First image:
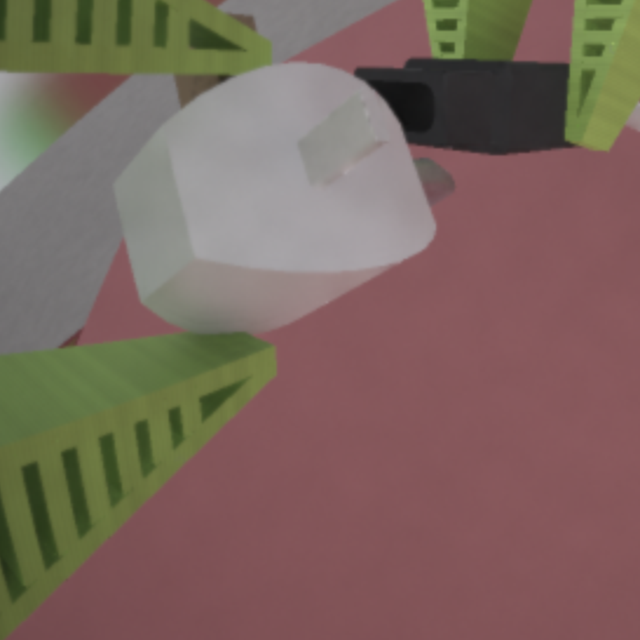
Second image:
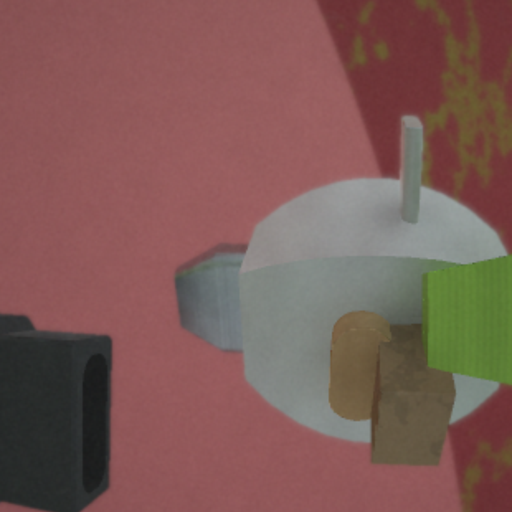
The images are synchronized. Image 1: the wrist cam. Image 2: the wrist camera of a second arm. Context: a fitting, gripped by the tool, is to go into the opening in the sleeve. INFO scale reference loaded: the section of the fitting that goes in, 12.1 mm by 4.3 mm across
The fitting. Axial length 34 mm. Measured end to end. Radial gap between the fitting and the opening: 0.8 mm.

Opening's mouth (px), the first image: [395, 105]
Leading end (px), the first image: [432, 192]
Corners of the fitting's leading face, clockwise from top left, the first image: [409, 195], [449, 169], [457, 190], [416, 215]
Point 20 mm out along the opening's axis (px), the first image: [260, 108]
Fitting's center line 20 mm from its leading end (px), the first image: [282, 207]
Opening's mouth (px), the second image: [95, 423]
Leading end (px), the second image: [180, 297]
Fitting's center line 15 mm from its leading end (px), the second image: [321, 303]
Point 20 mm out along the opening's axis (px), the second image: [303, 443]
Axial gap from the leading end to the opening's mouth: 5.9 mm
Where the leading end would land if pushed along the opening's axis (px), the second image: [128, 295]
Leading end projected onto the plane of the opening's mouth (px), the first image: [468, 187]
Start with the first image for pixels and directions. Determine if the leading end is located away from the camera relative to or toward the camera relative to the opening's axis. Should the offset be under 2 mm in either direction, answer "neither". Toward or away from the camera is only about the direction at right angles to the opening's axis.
Toward
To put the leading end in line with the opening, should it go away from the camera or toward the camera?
Away
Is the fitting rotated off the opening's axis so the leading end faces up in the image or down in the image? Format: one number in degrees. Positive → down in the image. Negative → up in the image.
+1
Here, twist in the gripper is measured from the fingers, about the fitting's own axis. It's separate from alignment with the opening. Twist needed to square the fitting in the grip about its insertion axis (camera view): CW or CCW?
CW
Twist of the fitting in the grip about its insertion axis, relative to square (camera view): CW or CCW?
CCW
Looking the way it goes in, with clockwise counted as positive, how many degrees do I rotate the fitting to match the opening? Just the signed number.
+31
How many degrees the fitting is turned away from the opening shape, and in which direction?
31° counterclockwise
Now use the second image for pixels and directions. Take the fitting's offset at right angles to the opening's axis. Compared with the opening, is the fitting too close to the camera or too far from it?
Too far
